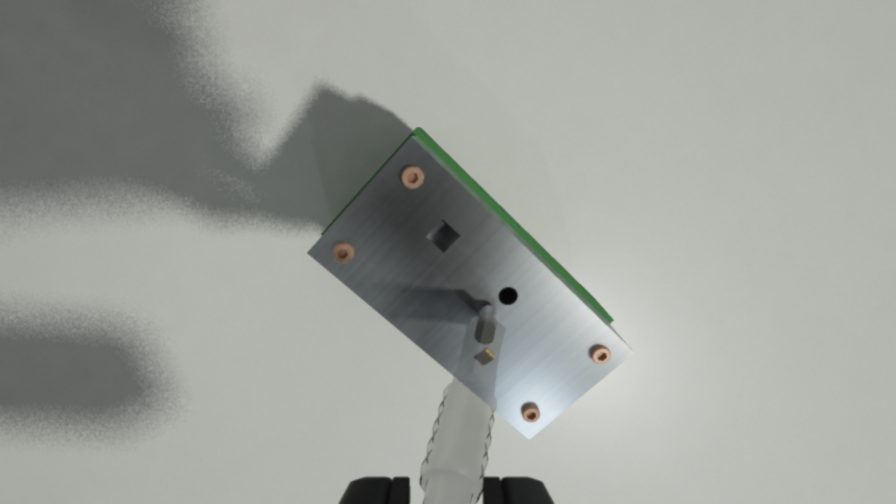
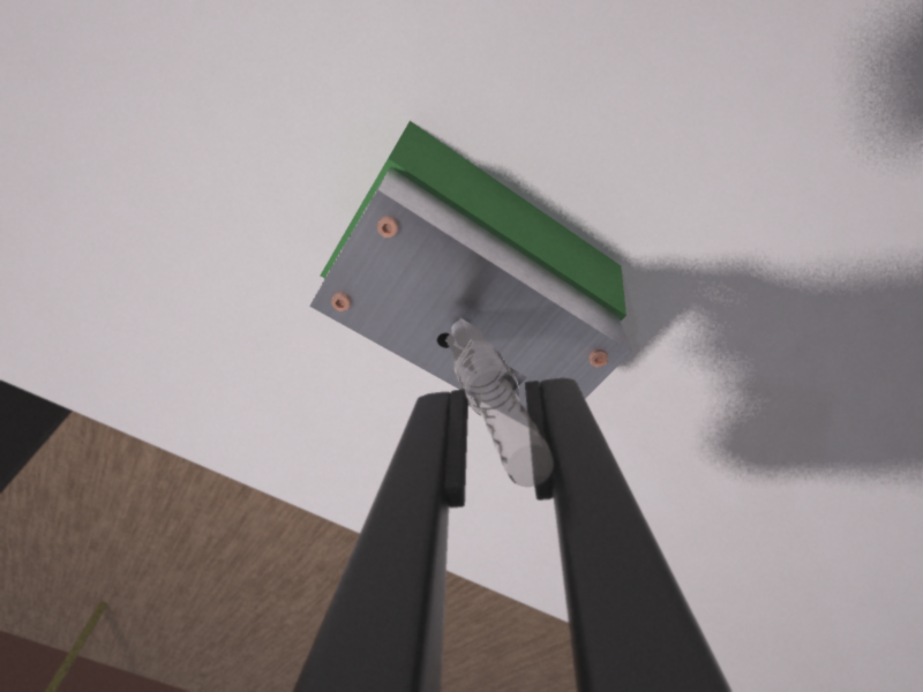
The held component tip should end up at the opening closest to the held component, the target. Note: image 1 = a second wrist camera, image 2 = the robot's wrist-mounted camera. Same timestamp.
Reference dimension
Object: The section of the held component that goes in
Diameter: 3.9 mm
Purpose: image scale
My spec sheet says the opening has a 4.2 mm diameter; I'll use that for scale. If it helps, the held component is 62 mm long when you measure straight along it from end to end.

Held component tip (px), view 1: (489, 312)
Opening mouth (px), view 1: (508, 296)
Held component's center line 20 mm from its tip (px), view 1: (473, 382)
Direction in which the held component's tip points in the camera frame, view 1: [0.22, -0.48, 0.85]
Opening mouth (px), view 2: (445, 340)
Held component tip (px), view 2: (460, 328)
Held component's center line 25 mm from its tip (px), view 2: (478, 365)
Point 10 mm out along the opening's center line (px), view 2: (442, 364)
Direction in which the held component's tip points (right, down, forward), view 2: [-0.14, -0.30, 0.94]
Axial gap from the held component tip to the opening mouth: 1 mm
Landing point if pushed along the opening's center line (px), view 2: (460, 326)
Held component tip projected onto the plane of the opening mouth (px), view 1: (488, 310)
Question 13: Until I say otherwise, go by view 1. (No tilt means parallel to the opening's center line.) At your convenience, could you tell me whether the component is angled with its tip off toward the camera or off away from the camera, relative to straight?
Toward
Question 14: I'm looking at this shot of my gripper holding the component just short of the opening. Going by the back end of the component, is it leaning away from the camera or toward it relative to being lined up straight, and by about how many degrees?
Away from the camera, 9°
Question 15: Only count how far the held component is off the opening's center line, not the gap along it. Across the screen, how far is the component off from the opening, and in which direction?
5 mm to the left
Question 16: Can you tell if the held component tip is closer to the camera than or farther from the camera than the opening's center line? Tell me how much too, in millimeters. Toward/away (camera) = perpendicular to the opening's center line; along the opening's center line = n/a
2 mm farther
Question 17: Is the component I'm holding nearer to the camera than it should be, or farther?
It's farther than it should be.
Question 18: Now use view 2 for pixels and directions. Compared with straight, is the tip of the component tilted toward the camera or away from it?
The tip is tilted 16° away from the camera.
